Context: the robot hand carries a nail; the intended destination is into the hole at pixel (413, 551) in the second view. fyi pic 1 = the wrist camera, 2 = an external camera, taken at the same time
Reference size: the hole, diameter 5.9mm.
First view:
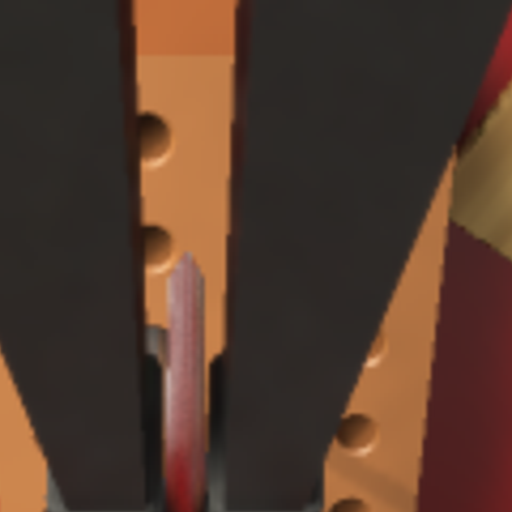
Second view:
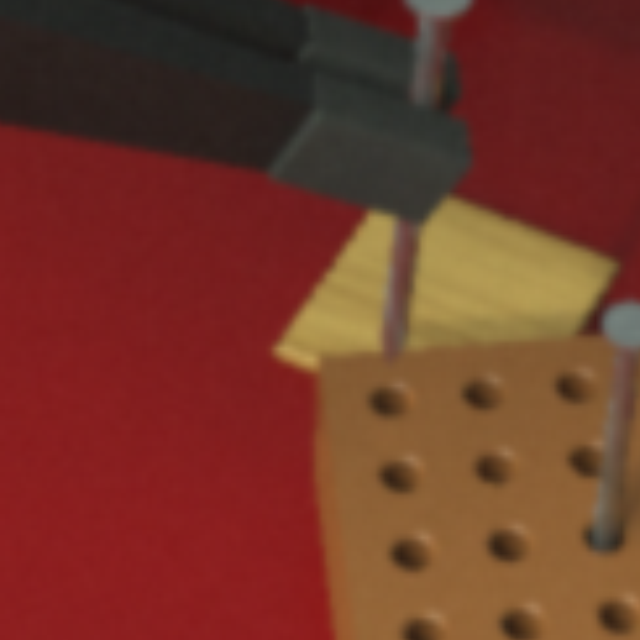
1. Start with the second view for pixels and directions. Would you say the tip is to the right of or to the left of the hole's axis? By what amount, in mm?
left, 5 mm
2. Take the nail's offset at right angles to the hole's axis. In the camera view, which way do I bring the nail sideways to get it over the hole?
To the right
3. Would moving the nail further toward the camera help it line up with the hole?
Yes
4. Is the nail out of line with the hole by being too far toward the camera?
No
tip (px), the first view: [187, 253]
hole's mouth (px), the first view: [147, 140]
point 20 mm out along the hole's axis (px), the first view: [144, 214]
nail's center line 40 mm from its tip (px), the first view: [185, 484]
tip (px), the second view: [389, 365]
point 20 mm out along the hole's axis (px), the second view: [419, 468]
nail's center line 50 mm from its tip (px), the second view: [421, 125]
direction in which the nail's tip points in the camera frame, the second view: [-0.15, 0.71, 0.68]
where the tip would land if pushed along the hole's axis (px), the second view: [381, 526]
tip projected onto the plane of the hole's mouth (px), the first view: [187, 105]
